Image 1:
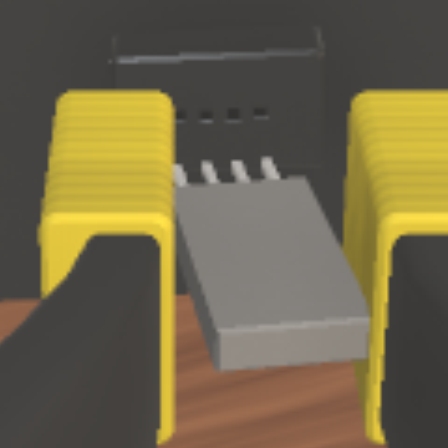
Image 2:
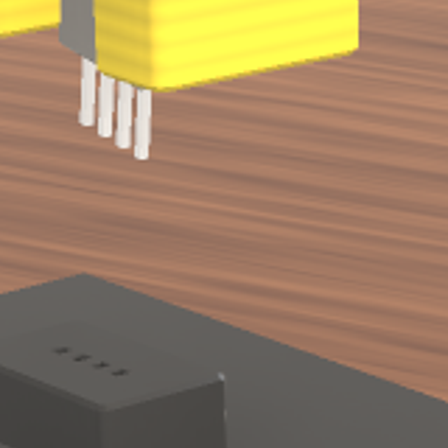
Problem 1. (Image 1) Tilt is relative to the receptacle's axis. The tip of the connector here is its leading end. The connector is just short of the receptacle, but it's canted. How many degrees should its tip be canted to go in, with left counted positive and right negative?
-8.8°

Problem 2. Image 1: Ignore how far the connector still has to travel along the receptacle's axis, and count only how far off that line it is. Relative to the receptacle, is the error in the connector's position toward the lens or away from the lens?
Toward the lens
